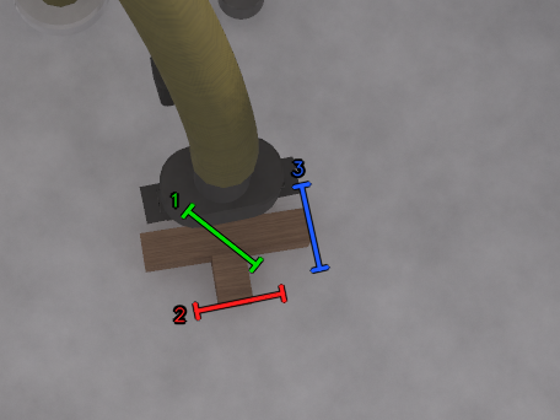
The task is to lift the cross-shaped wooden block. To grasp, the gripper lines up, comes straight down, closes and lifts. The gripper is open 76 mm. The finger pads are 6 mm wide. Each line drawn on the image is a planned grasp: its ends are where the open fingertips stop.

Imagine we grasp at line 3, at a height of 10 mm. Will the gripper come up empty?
Yes
